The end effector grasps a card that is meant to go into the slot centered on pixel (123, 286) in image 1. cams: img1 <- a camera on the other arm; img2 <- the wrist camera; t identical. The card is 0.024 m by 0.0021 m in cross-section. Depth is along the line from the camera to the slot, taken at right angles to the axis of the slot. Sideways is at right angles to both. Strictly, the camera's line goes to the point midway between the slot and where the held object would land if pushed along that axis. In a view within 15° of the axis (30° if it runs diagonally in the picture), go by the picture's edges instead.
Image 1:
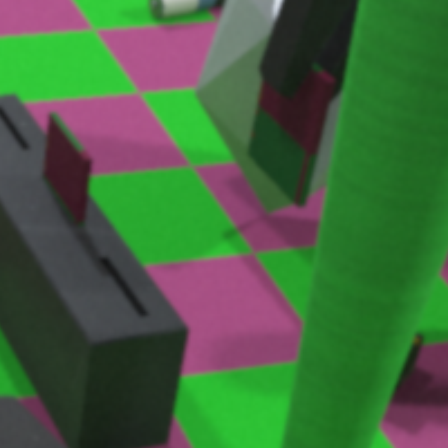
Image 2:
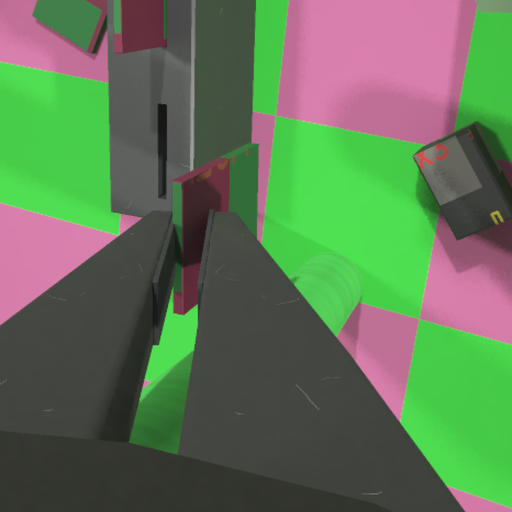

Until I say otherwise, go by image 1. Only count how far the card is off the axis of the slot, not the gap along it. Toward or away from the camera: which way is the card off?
Away from the camera
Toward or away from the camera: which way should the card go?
Toward the camera
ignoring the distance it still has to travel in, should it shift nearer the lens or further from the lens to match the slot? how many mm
nearer the lens, 18 mm
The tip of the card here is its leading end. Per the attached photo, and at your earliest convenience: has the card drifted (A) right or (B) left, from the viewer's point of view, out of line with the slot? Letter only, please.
A
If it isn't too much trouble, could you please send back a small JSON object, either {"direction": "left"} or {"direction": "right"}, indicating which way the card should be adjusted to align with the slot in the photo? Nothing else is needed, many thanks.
{"direction": "left"}
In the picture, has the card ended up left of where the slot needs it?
No
